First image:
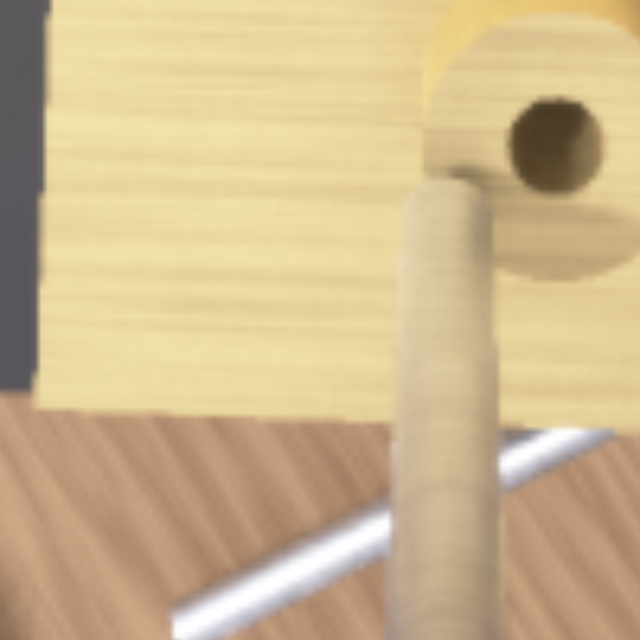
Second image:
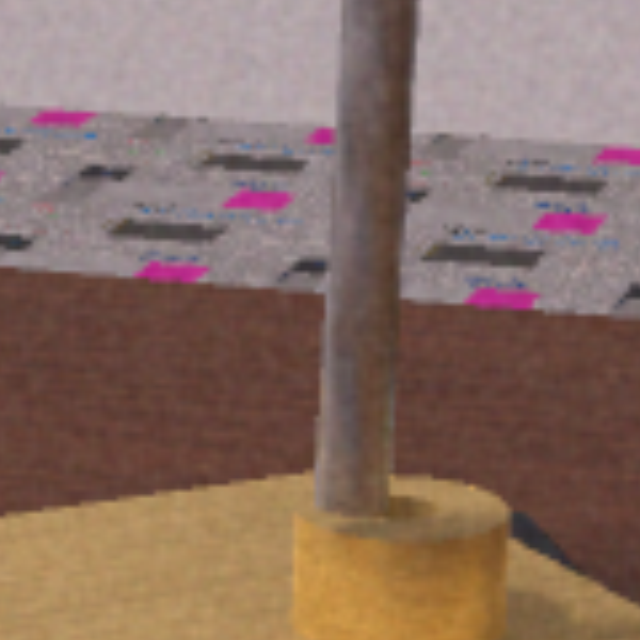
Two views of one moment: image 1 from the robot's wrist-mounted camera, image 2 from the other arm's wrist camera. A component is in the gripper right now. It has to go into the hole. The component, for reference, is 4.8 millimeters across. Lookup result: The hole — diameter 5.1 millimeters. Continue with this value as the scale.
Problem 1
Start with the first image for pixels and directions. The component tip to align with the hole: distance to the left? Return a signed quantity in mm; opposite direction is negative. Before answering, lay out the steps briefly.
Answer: Leading end at [446, 222], hole at [556, 146]
Gap along the axis ≈ 2.0 mm
Pushed straight in, it lands at [446, 205]
Its miss has a component of 112.9 px to the left
Scale that way ≈ 19.31 px/mm
Offset = 112.9 / 19.31 = 5.8 mm
Final answer: -5.8
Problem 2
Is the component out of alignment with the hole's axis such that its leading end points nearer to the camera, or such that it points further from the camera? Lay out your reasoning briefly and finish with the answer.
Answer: Leading end at [446, 222]
30 mm back along its center line: [446, 621]
If it were straight, that would be at [445, 567]
The difference has a component of 55.8 px further from the camera
At about 25.65 px/mm, that's 55.8 / 25.65 = 2.2 mm
Its tail end leans asin(2.2 / 30) = 4° that way, so its leading end points nearer to the camera
Final answer: nearer
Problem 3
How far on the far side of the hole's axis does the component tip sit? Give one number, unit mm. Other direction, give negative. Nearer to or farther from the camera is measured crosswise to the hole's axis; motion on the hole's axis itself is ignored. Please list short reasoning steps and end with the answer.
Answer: The first image: leading end at [446, 222], hole at [556, 146]
The second image: leading end at [351, 503], hole at [400, 508]
Let g be the gap along the axis, d the offset away from the first image's camera, and s the offset to the right in the first image
s ≈ -5.8 mm
In the first image it looks 3.0 mm out along the axis: 0.39 g + 0.92 d + 0.05 s = 3.0
In the second image it looks 0.2 mm out along the axis: 0.95 g - 0.25 d + 0.18 s = 0.2
Solving: g = 2.0 mm, d = 2.7 mm
Final answer: 2.7
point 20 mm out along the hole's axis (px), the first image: [576, 337]
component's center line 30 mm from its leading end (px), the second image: [377, 52]
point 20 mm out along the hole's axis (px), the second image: [406, 211]
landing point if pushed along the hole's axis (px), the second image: [350, 533]
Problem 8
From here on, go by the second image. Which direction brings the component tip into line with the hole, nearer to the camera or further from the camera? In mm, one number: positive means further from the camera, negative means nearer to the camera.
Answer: 5.6
